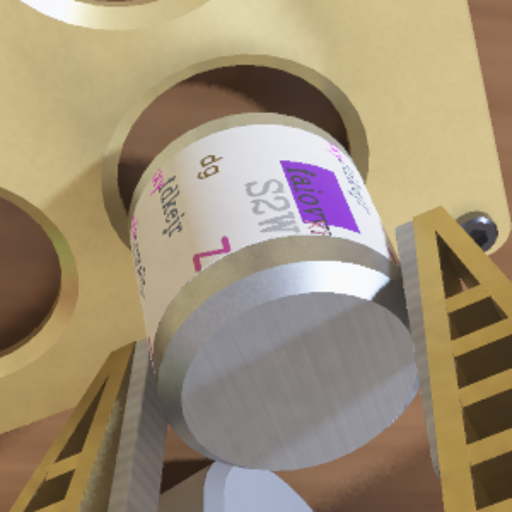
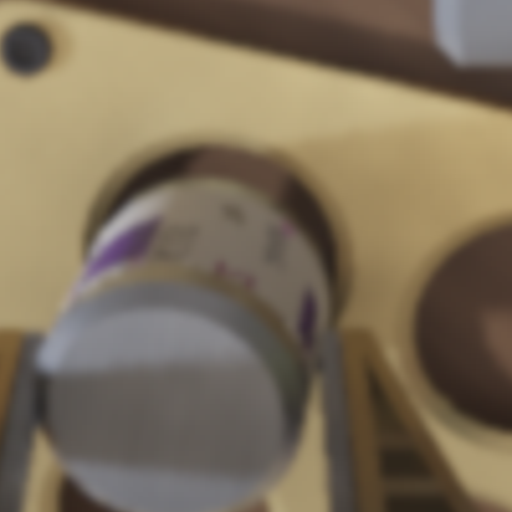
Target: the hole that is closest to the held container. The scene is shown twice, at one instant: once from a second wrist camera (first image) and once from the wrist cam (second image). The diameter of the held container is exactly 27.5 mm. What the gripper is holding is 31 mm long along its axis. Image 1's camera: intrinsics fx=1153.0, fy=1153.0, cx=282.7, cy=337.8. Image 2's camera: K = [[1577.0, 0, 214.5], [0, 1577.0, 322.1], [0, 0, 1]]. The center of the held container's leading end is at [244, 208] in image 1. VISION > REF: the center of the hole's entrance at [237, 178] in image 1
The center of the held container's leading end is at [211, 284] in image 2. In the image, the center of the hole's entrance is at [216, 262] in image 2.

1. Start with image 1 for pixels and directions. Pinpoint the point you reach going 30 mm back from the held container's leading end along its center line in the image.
[299, 379]
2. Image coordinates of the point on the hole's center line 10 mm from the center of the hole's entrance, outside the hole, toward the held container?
[253, 225]
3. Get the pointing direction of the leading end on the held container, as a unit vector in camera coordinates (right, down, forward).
[-0.20, -0.64, 0.74]
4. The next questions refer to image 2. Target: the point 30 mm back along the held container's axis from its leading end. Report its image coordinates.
[166, 412]
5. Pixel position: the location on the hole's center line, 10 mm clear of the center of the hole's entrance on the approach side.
[203, 297]
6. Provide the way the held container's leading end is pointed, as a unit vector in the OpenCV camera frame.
[0.15, -0.44, 0.89]
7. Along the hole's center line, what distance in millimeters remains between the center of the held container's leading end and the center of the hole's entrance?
6 mm
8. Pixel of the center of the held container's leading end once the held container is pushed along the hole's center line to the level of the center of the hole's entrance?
[219, 262]
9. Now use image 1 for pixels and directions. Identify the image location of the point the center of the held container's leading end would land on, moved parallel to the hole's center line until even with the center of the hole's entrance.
[235, 179]
